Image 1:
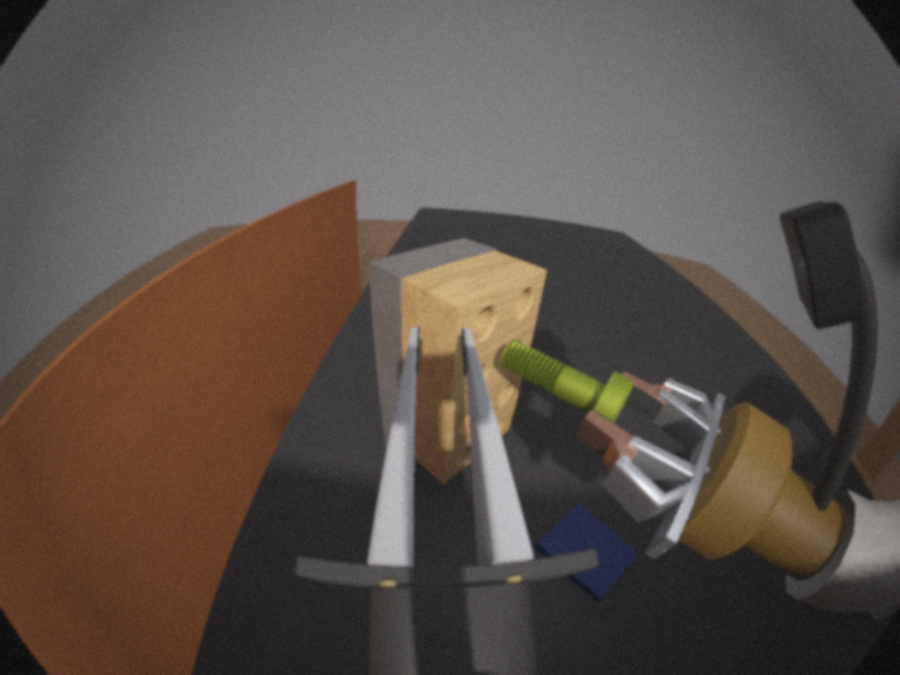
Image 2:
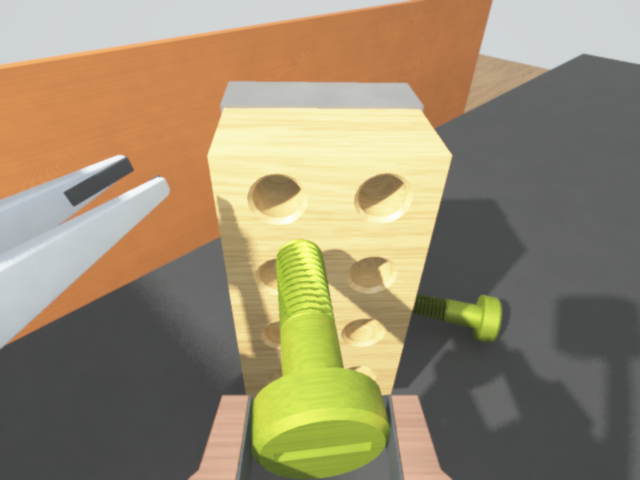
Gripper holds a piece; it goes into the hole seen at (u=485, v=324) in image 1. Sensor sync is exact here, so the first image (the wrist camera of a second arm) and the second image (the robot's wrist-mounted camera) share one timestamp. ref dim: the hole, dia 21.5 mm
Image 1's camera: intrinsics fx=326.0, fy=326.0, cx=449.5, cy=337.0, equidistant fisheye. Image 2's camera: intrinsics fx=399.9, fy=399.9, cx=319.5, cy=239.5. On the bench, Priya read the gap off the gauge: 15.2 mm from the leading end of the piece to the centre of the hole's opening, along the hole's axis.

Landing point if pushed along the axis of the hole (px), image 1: (490, 342)
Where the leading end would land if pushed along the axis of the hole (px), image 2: (298, 233)
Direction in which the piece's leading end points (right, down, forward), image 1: [-0.75, -0.40, 0.52]
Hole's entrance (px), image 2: (277, 200)
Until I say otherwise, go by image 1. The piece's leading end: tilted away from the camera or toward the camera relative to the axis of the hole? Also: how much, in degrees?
Toward, 3 degrees
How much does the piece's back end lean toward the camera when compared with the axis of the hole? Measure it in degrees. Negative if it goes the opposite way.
-3
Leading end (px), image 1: (508, 353)
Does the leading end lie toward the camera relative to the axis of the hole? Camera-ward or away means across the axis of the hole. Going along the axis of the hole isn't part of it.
No
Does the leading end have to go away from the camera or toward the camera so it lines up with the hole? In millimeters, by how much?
Toward, 17.8 mm
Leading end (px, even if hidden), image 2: (299, 256)
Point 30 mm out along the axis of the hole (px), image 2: (275, 245)
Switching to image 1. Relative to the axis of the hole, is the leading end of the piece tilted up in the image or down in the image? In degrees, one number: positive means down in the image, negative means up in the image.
2
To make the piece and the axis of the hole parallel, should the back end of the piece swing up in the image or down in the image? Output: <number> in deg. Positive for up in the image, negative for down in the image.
-2
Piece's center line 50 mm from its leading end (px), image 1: (576, 388)
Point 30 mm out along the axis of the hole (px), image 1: (524, 345)
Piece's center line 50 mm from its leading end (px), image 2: (311, 357)
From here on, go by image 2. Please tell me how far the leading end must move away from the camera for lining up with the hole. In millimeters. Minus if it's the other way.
-17.9
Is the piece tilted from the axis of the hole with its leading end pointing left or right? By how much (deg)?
Left, 3 degrees
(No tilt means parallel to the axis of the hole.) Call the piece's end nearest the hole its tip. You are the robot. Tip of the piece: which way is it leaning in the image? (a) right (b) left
b
